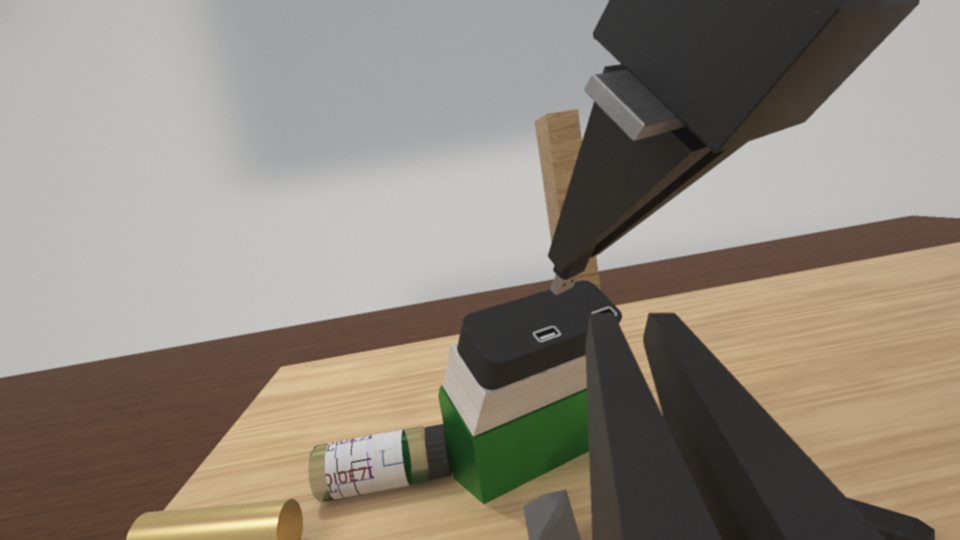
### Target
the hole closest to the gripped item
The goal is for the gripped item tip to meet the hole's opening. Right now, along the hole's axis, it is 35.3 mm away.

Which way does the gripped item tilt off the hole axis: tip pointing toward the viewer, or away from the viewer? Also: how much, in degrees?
Away, 1.7°
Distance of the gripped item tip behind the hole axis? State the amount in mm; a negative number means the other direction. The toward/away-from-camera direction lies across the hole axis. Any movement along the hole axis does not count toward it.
-3
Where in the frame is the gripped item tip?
[561, 288]
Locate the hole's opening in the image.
[546, 333]
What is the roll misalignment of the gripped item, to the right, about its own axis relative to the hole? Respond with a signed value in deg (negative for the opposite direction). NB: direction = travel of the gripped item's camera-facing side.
8.4
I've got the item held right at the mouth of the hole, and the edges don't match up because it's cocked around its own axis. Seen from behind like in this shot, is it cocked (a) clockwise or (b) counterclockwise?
b
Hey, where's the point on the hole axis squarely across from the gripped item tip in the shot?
[564, 284]
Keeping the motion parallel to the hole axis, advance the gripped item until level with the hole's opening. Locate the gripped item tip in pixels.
[544, 337]
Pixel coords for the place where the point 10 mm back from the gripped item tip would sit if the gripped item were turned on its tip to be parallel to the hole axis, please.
[567, 272]
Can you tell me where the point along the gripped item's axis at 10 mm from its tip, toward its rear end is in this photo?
[567, 273]
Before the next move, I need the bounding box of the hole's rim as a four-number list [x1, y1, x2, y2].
[534, 327, 559, 340]
